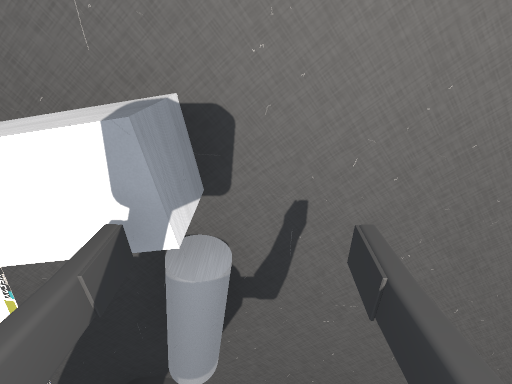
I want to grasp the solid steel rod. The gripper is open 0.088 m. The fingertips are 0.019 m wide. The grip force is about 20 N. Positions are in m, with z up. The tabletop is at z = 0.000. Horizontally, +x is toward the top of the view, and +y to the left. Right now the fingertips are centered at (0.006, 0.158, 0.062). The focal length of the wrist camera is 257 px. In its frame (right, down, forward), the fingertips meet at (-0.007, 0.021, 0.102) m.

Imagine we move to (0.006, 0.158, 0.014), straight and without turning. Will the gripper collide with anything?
Yes.

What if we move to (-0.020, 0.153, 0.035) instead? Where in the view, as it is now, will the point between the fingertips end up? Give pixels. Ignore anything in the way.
(253, 249)

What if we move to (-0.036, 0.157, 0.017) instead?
(248, 249)

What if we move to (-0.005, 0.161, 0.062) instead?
(231, 264)

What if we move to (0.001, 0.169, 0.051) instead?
(214, 238)

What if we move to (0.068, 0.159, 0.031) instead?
(237, 66)

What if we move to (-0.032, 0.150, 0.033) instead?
(258, 263)

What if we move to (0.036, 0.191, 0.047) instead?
(155, 159)
